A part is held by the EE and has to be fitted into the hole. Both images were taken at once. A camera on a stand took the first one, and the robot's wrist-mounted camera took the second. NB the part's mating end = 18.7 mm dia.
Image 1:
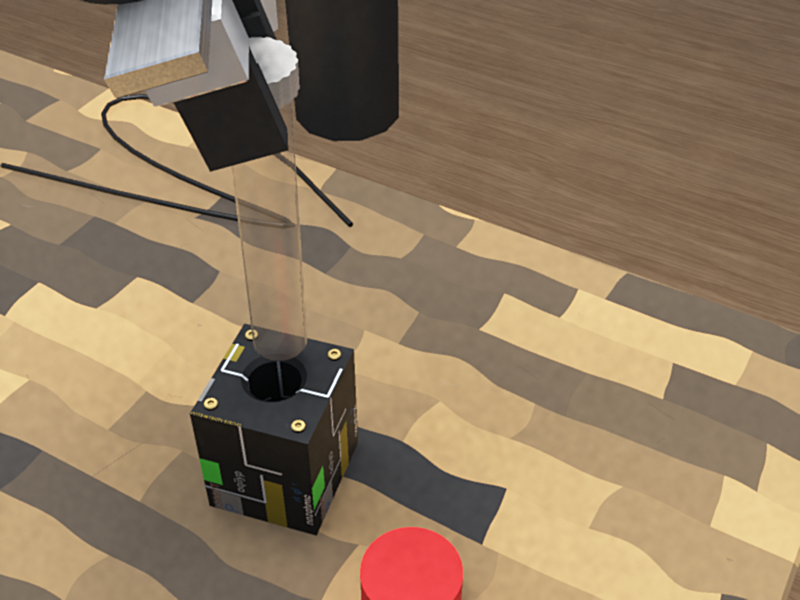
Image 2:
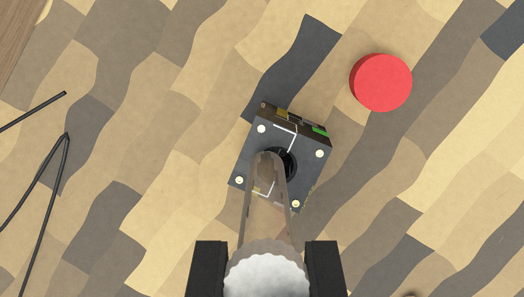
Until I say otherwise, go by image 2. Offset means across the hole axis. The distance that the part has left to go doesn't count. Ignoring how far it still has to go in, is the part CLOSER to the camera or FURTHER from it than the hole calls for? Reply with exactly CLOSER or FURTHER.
CLOSER
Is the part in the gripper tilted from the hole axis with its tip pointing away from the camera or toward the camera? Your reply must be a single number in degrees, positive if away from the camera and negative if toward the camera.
1.3
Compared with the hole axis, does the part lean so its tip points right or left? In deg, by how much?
Left, 2.9°
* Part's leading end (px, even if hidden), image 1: (280, 341)
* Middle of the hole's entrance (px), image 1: (274, 377)
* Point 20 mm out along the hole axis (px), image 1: (269, 337)
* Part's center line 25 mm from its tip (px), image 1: (275, 292)
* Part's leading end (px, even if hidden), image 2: (266, 167)
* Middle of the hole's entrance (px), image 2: (276, 166)
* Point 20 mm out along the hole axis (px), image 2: (275, 178)
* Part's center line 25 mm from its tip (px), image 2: (266, 182)
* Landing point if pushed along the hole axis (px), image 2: (267, 160)
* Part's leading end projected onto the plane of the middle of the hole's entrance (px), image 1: (283, 366)
